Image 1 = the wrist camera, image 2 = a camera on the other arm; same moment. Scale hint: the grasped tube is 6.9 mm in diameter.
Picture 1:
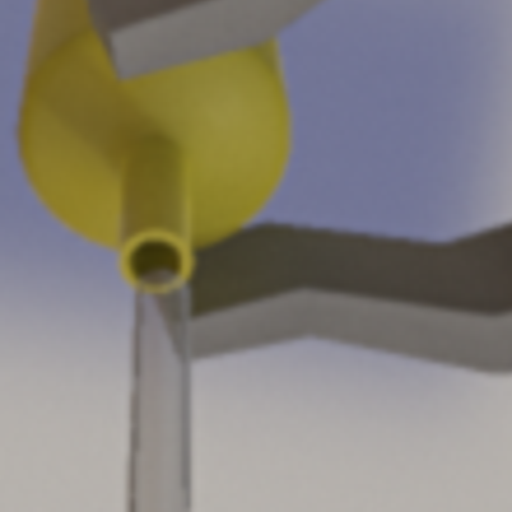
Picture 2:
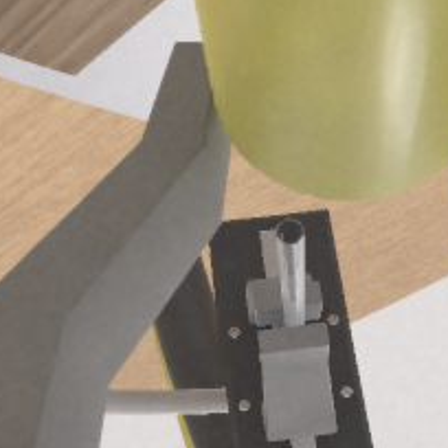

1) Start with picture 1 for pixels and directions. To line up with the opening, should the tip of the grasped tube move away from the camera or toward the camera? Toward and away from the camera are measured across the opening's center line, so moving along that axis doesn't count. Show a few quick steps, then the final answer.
Picture 1: tip at (161, 293), opening at (155, 262)
Picture 2: tip at (289, 231), opening at (340, 176)
Let g be the gap along the axis, d the offset away from picture 1's camera, and s the offset to the right in picture 1
s ≈ 0.8 mm
In picture 1 it looks 4.0 mm out along the axis: 0.51 g + 0.86 d = 4.0
In picture 2 it looks -11.3 mm across the axis (right is positive): 0.97 d + 0.22 s = -11.3
Solving: g = 27.8 mm, d = -11.8 mm
=> away
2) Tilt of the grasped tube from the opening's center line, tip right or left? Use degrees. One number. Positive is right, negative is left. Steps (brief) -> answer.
Tip at (161, 293)
30 mm back along its center line: (160, 430)
If it were straight, that would be at (163, 432)
The difference has a component of 3.4 px left
At about 8.84 px/mm, that's 3.4 / 8.84 = 0.4 mm
Its back end leans asin(0.4 / 30) = 1° that way, so its tip points right
=> 1
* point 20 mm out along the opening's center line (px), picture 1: (156, 337)
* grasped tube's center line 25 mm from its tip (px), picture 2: (291, 262)
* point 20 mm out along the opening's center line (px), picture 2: (338, 210)
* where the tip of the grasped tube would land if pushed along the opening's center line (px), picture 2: (286, 186)
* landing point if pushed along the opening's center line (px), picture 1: (160, 191)
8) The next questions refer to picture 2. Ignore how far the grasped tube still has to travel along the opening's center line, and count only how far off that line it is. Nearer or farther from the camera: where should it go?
farther
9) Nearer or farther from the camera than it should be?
nearer
